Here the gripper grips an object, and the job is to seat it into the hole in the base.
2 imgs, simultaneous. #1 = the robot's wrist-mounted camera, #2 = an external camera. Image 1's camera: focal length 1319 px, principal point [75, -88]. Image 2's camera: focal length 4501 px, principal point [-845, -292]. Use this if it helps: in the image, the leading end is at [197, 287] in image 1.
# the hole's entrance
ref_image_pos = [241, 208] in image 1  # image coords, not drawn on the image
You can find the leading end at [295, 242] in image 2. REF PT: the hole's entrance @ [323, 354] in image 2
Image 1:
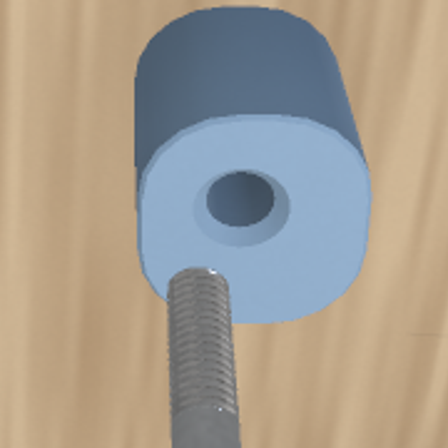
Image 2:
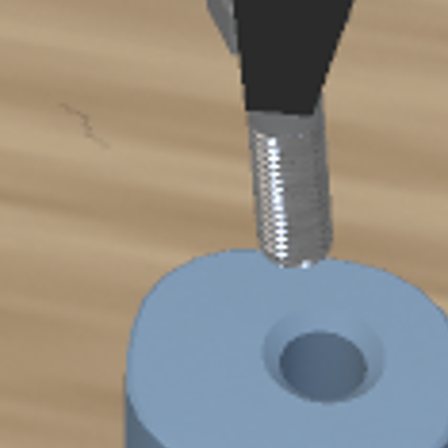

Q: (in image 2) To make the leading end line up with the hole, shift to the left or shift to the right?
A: Right

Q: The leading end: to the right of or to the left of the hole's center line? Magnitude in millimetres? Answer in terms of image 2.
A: 3 mm left

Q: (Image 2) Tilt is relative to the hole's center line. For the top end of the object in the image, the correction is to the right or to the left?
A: right

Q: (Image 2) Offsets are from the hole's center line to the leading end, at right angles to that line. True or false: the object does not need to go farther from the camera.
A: True

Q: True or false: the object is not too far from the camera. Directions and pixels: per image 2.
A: False

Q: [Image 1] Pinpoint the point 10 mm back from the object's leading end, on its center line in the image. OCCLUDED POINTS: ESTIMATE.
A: [202, 373]

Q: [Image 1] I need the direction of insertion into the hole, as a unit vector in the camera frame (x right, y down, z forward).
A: [0.02, -0.43, 0.90]

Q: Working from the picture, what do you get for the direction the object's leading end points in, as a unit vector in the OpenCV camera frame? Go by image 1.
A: [0.04, -0.51, 0.86]

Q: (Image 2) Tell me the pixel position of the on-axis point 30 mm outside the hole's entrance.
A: [340, 112]

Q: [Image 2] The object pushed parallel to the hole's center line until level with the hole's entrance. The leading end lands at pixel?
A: [291, 303]

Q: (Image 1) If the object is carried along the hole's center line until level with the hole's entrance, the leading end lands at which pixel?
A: [193, 233]
